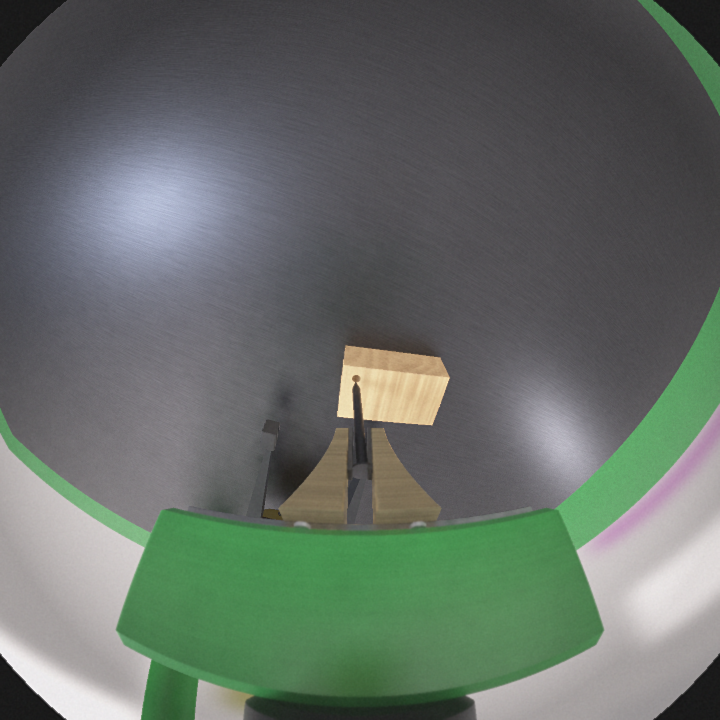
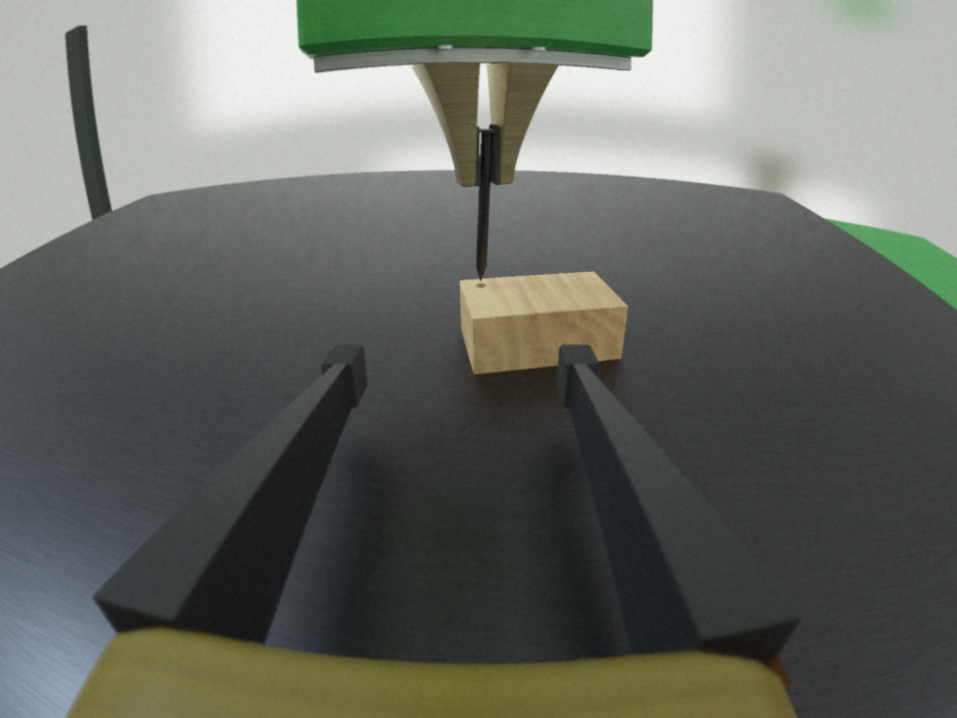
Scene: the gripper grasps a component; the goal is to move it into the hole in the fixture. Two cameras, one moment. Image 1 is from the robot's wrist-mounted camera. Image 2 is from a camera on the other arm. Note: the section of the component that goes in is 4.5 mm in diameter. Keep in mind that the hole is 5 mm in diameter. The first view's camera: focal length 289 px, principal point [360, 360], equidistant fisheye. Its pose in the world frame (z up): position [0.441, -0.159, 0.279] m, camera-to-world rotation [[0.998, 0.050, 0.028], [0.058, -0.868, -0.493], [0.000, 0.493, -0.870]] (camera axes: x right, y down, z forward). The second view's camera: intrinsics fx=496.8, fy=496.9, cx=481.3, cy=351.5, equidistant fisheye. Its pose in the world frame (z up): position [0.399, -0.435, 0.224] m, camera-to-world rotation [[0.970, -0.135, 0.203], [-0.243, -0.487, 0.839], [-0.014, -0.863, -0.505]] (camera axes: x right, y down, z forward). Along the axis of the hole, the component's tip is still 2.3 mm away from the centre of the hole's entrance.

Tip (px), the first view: [355, 382]
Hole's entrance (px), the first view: [356, 378]
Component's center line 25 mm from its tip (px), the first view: [357, 410]
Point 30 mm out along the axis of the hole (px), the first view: [355, 413]
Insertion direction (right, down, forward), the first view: [0.00, -0.49, 0.87]
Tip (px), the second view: [480, 281]
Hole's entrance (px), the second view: [480, 285]
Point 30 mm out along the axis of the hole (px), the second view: [479, 216]
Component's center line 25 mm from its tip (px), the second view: [483, 223]
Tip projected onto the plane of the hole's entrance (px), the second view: [480, 286]
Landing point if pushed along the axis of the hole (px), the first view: [355, 379]
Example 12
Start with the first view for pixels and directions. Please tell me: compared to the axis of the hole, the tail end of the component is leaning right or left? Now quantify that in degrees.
3° right
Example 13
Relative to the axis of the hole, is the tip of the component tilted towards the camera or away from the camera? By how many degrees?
0°
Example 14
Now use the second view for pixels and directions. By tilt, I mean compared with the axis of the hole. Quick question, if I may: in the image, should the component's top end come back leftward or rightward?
It should come back 3° leftward.
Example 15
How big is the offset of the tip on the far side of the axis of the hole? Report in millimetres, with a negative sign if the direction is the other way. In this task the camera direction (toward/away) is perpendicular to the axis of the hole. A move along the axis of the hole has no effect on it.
-0.9
